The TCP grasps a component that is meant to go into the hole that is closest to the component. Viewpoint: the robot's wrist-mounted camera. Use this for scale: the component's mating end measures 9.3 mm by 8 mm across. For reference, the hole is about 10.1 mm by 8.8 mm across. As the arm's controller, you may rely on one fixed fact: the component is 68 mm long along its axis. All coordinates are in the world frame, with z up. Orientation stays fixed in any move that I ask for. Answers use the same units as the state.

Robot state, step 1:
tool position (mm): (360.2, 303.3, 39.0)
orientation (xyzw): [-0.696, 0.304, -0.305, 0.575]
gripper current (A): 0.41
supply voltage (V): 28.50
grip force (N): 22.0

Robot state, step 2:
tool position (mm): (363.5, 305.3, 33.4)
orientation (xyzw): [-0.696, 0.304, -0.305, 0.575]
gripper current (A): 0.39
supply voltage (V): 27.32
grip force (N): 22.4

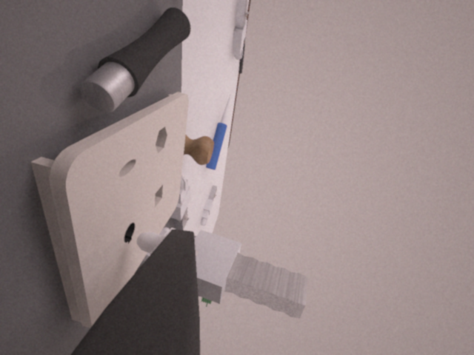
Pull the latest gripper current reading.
0.39 A
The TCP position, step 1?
(360.2, 303.3, 39.0)
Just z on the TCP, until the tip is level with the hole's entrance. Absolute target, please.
(363.5, 305.3, 27.8)
